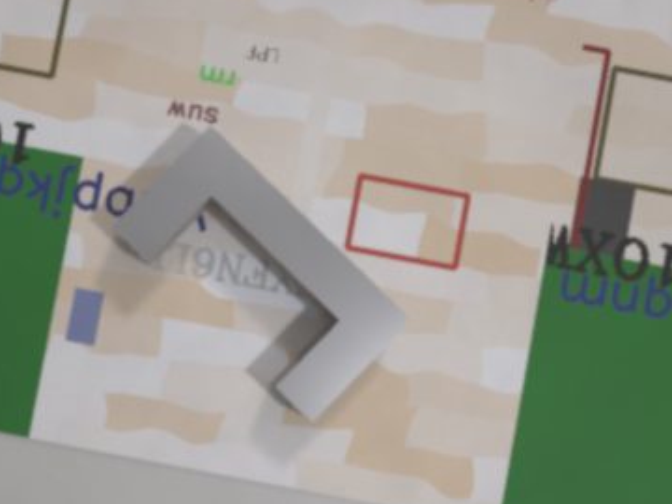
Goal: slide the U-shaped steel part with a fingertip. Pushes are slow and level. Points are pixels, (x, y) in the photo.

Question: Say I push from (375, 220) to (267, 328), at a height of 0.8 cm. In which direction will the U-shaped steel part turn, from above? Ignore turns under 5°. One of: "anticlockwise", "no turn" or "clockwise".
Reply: clockwise
